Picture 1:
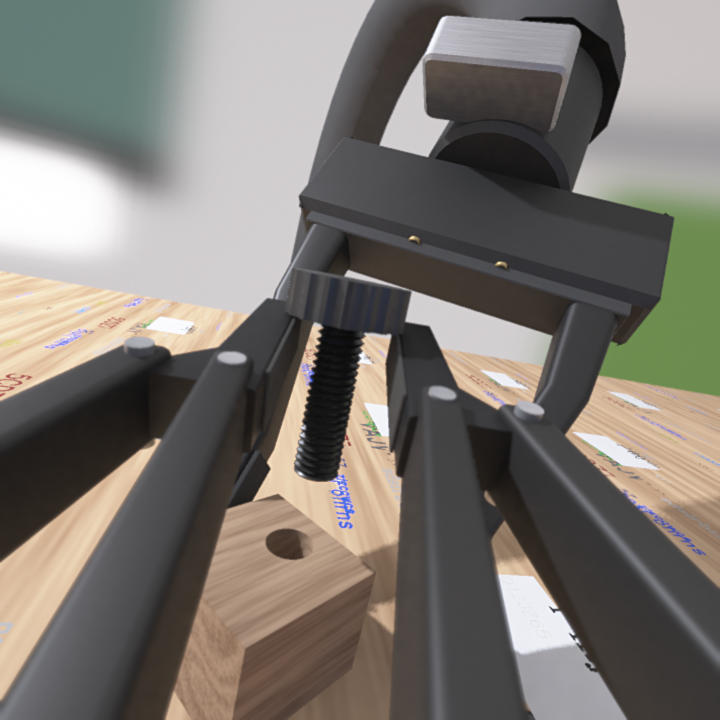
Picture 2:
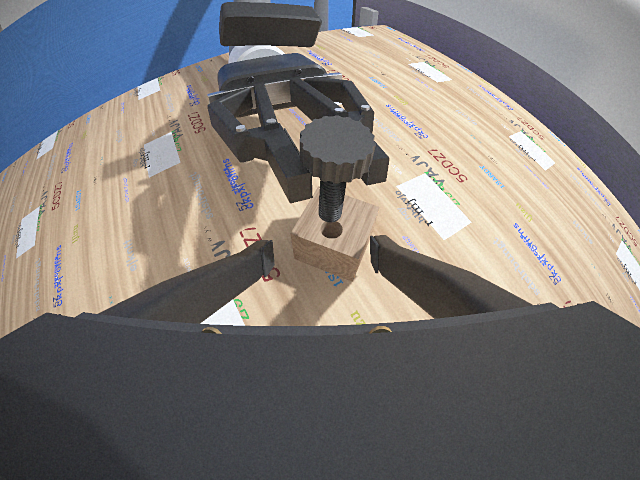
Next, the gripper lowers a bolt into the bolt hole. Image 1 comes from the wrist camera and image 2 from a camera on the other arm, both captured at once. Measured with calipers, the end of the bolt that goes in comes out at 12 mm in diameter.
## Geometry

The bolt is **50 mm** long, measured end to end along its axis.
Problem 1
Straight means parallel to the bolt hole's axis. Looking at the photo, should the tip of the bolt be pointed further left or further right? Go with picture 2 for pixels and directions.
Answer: It should be pointed further right.
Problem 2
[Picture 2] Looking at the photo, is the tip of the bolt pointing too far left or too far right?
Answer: It's pointing too far left.
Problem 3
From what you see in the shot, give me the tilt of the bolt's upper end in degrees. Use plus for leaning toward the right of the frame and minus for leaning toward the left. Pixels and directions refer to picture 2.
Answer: 2°
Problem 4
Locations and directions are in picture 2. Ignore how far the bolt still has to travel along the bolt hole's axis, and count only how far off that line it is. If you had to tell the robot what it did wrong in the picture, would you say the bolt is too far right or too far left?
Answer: I'd say it's too far left.
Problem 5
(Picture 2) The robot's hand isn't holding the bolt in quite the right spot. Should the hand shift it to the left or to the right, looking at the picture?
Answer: It should shift it to the right.
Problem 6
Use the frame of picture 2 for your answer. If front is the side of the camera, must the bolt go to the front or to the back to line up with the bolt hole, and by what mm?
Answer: To the back, 4 mm.
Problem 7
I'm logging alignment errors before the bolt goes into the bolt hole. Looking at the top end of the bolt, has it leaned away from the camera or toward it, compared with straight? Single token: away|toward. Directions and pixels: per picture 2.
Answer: toward
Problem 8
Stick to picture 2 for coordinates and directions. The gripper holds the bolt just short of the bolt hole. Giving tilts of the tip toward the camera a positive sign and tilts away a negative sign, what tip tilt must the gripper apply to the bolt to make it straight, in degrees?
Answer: +2°
